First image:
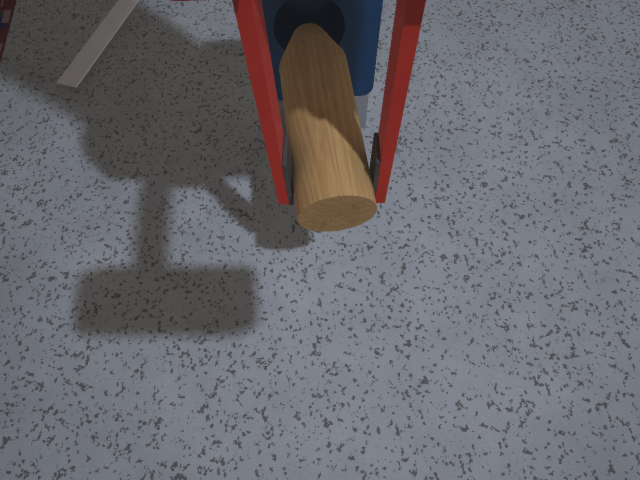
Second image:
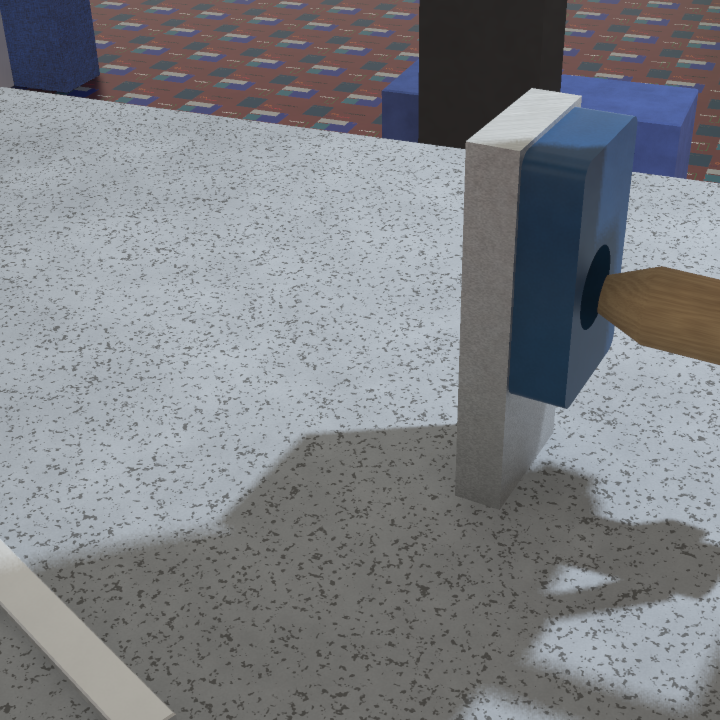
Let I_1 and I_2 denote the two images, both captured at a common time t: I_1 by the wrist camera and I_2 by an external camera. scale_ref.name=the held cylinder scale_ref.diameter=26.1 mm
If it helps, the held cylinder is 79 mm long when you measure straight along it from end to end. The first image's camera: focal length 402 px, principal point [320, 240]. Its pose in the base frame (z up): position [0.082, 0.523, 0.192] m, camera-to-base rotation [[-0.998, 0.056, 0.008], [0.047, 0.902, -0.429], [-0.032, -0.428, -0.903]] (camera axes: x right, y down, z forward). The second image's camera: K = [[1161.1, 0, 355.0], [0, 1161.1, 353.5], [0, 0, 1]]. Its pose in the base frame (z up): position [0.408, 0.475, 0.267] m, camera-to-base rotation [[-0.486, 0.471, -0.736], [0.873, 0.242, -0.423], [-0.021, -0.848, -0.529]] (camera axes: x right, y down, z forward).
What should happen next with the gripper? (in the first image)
Tilt the held cylinder's back end 5° left and 3° closer to the camera, pivoting on its leading end. Shift the held cylinder 1.5 mm closer to the camera. Then guide it straight in.
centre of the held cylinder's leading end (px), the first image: [308, 37]
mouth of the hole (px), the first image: [309, 28]
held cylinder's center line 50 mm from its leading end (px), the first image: [325, 141]
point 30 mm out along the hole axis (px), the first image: [312, 84]
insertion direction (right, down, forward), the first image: [-0.05, -0.90, 0.43]
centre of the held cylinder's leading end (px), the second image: [603, 294]
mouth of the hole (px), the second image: [595, 287]
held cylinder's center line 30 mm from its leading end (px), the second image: [696, 316]
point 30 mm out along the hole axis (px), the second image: [687, 308]
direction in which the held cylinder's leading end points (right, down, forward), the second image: [-0.91, -0.25, 0.33]
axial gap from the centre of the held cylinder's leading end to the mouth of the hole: 3.0 mm
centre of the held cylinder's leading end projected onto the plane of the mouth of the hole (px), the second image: [594, 292]
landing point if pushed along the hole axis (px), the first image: [308, 32]
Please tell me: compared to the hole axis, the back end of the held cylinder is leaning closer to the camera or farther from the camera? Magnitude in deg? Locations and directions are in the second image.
farther, 6°
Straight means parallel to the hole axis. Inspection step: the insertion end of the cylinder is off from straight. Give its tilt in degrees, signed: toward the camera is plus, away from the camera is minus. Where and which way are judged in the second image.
6°
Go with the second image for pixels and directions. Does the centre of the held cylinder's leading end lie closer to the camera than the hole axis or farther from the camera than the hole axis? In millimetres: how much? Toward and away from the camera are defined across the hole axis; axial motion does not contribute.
farther, 0.3 mm
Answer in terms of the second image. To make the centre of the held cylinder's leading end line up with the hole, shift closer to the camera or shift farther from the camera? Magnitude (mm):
closer, 0.3 mm
